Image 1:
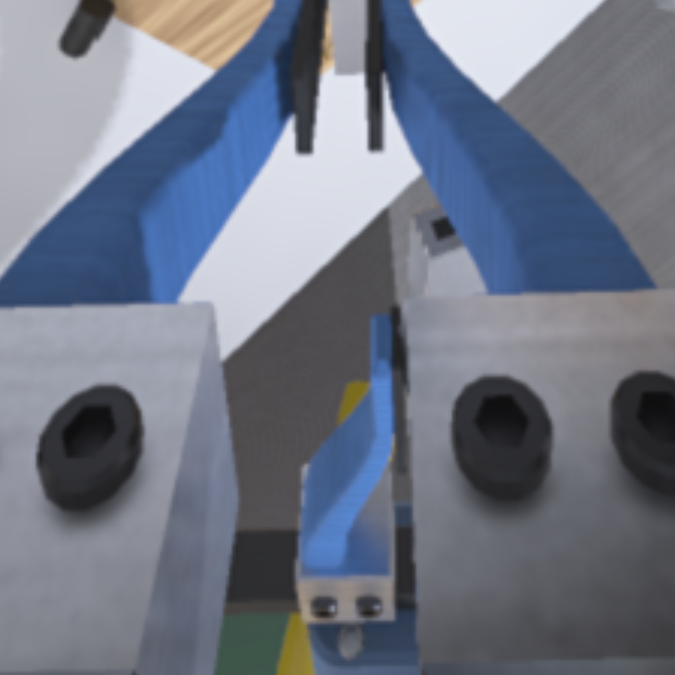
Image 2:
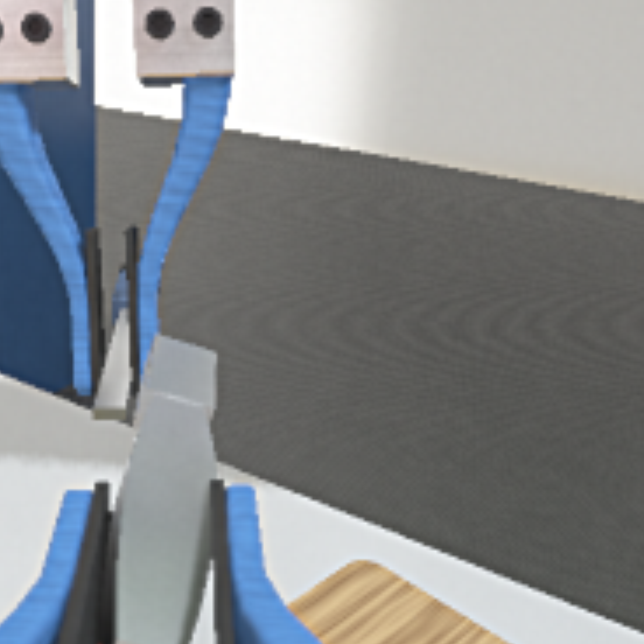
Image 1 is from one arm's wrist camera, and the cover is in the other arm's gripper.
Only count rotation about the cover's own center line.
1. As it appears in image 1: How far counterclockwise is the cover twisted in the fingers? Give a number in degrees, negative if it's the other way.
19
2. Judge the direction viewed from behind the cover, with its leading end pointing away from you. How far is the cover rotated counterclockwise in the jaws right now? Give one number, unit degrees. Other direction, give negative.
-19
